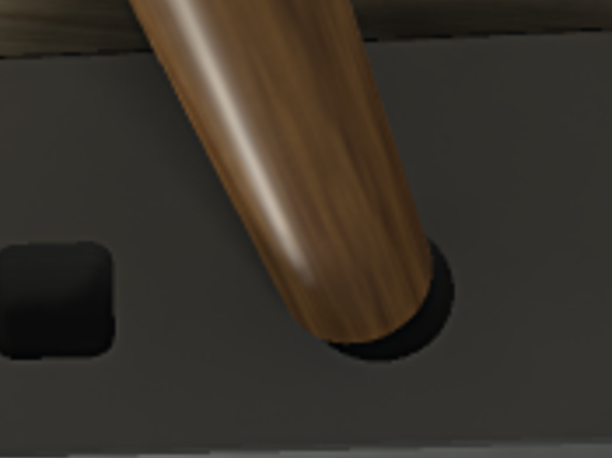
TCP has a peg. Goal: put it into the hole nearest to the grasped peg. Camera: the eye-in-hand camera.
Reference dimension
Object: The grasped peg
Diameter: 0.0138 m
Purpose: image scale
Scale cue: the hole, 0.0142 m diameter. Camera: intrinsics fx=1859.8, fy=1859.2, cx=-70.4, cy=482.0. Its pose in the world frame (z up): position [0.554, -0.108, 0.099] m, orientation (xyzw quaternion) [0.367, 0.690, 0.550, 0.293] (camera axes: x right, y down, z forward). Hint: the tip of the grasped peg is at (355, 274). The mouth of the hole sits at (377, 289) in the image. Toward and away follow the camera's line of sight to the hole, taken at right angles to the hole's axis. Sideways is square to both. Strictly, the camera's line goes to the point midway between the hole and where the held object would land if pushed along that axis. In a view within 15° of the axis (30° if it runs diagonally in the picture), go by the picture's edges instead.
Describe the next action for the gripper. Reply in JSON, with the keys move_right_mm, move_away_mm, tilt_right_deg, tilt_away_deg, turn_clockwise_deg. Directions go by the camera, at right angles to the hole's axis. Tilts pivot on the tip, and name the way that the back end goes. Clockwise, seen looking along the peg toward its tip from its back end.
{"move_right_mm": 2.4, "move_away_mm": 0.5, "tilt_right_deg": 17, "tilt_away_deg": 0, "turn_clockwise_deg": 0}
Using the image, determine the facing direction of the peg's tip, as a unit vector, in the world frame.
[0.56, 0.82, 0.11]
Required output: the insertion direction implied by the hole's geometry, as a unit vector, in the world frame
[0.77, 0.64, 0.00]
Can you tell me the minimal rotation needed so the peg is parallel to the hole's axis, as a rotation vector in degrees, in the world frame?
[-4, 5, -16]
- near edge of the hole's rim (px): (351, 357)
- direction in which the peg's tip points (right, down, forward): [0.37, 0.32, 0.87]
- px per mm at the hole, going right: 10.8
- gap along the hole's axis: 3.4 mm
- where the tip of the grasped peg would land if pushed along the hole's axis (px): (351, 286)
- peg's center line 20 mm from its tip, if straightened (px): (383, 193)
